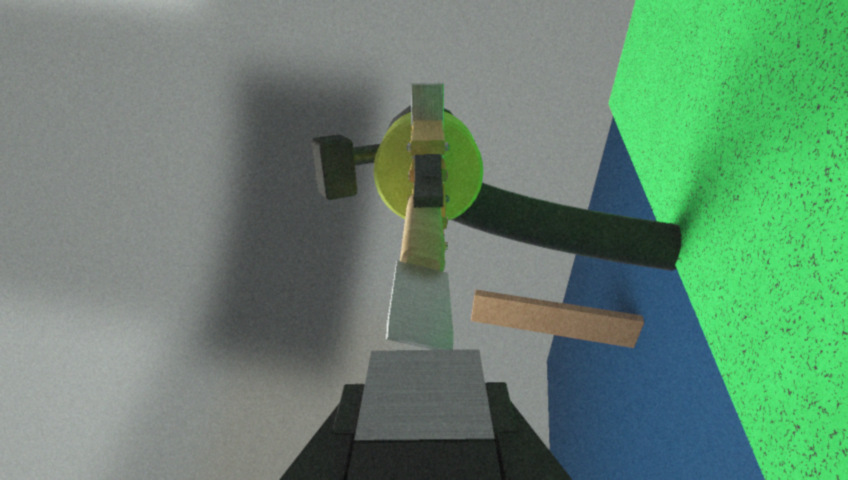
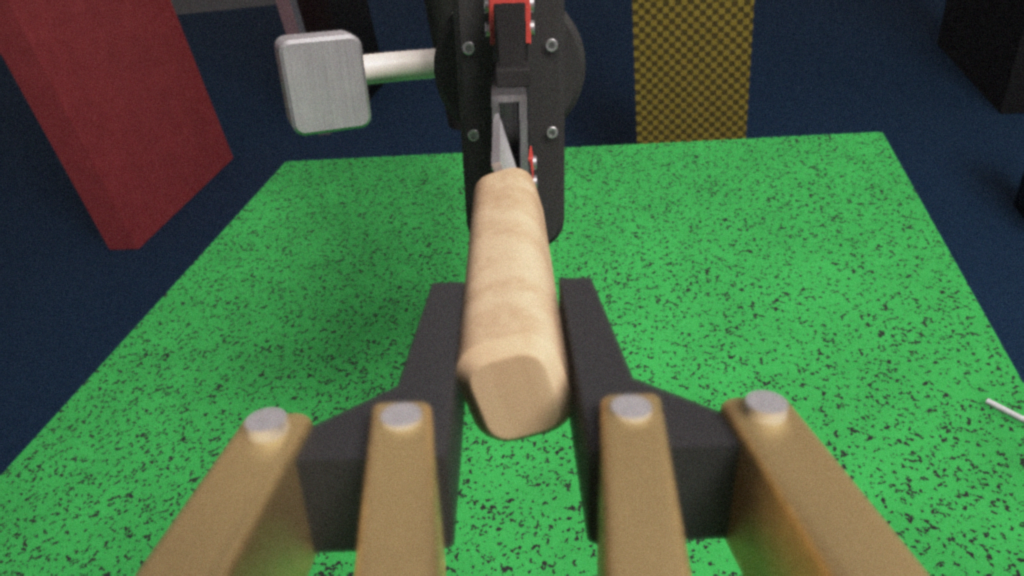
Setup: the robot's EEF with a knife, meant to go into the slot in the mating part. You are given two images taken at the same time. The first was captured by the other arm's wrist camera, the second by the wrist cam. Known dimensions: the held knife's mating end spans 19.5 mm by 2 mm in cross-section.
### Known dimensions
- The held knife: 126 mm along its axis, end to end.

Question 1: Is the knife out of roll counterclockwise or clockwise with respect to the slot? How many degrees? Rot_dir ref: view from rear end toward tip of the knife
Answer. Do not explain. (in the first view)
counterclockwise, 16°

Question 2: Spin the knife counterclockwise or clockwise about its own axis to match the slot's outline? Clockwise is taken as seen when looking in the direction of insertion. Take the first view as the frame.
clockwise

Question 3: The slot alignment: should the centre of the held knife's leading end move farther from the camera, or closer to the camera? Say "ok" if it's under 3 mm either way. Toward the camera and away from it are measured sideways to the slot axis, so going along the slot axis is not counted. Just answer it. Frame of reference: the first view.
ok

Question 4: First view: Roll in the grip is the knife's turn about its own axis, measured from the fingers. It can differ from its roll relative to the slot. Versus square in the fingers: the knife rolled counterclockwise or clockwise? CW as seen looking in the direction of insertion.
counterclockwise

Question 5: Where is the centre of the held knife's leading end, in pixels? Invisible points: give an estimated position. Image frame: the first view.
[419, 345]

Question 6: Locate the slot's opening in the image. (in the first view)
[425, 366]

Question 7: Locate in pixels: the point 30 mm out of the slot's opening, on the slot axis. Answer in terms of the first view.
[425, 309]

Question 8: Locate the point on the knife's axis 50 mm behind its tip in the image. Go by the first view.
[422, 268]

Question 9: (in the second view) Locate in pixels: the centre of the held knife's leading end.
[506, 144]

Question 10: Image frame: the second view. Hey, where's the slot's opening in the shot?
[510, 142]

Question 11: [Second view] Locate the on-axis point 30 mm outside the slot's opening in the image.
[512, 171]

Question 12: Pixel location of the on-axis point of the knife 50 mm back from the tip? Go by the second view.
[508, 202]

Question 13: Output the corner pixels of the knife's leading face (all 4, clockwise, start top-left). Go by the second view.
[495, 114], [498, 113], [518, 173], [514, 174]

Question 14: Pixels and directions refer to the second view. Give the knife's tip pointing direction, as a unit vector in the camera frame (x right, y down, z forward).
[-0.02, -0.45, 0.89]

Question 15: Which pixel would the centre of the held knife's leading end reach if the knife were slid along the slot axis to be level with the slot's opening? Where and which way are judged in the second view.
[506, 137]

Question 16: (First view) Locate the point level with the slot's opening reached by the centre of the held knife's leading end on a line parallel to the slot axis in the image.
[419, 363]

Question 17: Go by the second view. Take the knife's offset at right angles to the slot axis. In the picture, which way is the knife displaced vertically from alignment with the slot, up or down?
Up

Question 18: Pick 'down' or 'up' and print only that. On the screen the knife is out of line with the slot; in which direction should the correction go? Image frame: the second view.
down
